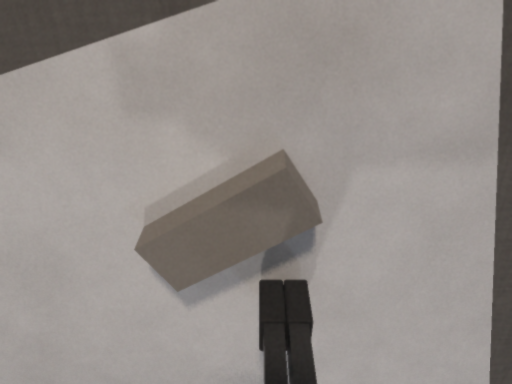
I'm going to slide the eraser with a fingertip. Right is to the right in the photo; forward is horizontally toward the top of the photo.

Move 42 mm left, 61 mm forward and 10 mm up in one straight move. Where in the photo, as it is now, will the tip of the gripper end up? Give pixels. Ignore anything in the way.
[140, 165]

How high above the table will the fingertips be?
15 mm

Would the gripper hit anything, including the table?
Yes.

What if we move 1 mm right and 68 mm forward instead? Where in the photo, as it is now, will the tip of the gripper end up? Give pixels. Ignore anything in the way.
[292, 127]

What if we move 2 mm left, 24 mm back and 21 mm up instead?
[278, 383]

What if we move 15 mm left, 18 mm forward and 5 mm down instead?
[243, 251]

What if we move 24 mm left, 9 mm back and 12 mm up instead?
[218, 336]

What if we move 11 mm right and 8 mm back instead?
[310, 309]
